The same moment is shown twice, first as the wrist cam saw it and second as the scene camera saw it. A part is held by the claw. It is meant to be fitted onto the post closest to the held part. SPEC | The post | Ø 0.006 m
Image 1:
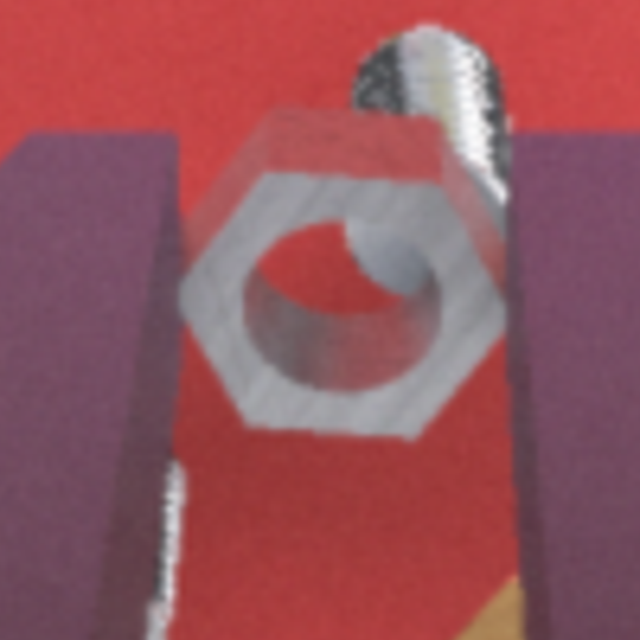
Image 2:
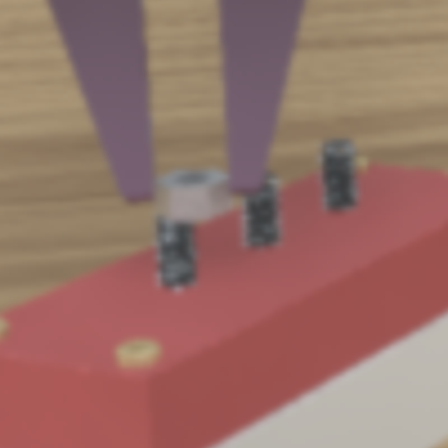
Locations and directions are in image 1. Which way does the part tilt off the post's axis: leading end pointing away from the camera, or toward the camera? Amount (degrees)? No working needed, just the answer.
0.0°

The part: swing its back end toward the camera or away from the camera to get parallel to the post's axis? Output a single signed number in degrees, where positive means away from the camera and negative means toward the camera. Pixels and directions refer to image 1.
0.0

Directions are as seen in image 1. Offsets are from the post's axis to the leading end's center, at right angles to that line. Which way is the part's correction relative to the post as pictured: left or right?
Right

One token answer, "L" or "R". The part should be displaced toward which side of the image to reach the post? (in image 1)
R
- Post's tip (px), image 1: (431, 231)
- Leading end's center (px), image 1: (345, 233)
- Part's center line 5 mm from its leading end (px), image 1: (342, 306)
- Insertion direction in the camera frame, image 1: [0.00, -0.34, 0.94]
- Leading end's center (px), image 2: (194, 212)
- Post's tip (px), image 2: (173, 214)
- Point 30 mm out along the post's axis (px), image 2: (161, 14)
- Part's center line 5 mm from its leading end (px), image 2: (192, 179)
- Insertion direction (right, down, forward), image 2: [0.02, 0.98, 0.18]
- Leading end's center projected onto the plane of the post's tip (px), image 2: (194, 213)
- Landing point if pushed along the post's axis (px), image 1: (345, 230)
